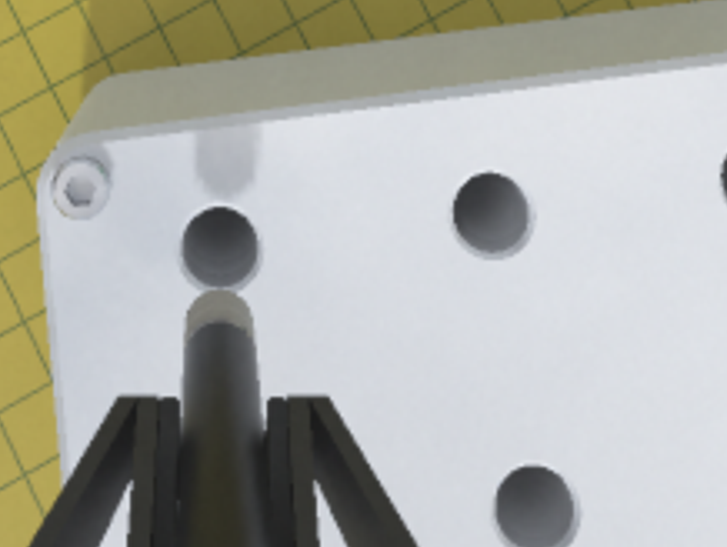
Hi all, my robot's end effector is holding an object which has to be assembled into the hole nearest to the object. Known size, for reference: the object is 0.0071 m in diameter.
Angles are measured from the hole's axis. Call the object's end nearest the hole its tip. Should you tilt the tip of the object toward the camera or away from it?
away

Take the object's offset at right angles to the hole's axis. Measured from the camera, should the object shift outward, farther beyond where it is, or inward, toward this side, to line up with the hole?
Inward
